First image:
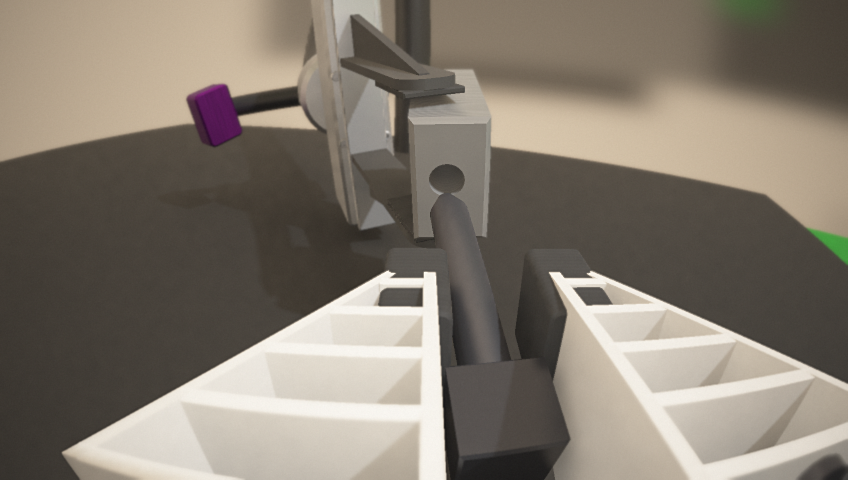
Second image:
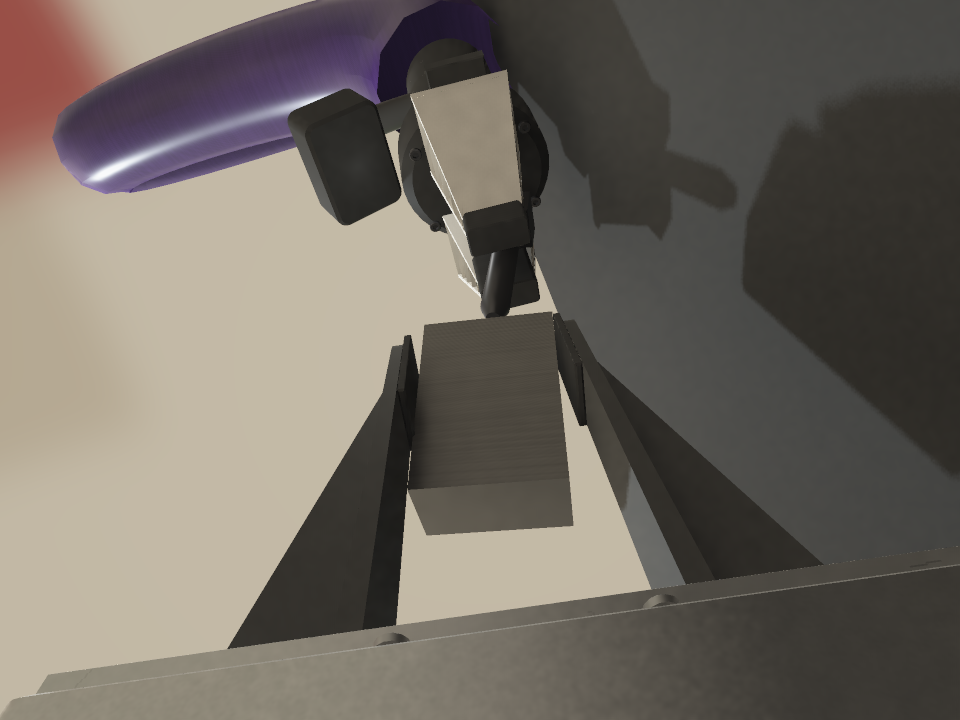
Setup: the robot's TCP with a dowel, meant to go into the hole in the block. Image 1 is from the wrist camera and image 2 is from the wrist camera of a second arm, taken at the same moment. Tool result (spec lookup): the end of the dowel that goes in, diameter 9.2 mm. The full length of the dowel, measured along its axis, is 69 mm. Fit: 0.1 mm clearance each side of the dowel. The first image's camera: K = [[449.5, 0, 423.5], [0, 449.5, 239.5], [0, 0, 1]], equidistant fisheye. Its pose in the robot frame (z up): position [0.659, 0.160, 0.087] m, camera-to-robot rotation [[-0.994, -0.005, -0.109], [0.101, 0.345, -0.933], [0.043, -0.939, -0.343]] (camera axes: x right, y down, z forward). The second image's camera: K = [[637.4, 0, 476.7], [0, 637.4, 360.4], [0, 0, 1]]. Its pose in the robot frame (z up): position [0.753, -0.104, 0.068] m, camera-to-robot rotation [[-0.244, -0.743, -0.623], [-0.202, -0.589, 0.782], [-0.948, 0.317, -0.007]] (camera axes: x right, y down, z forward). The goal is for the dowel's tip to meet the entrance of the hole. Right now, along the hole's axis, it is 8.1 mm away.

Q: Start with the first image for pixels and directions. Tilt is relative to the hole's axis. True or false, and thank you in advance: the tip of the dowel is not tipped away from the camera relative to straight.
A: True
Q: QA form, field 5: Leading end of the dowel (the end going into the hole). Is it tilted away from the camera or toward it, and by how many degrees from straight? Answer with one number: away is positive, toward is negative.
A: -6.0°
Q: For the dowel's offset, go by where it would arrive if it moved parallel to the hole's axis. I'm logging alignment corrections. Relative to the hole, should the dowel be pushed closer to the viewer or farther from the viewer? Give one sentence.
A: It should be pushed closer to the viewer.
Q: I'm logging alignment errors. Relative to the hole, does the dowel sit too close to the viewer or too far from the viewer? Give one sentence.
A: It sits too far from the viewer.
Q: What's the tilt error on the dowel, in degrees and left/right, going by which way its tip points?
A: 6.0° left
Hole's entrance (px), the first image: (446, 180)
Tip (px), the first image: (445, 200)
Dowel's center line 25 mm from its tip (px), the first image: (462, 269)
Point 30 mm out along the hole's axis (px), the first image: (451, 246)
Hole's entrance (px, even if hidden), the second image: (488, 338)
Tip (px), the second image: (493, 318)
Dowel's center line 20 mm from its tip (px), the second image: (499, 281)
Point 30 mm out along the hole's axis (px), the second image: (488, 274)
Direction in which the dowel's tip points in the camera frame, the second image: [-0.13, 0.65, -0.75]
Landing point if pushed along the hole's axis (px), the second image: (493, 337)
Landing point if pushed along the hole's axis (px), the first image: (444, 185)
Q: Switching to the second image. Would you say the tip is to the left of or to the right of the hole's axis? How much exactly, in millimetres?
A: Right, 1 mm
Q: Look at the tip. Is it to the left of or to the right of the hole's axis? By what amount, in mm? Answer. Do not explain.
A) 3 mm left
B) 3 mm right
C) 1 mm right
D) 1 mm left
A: C
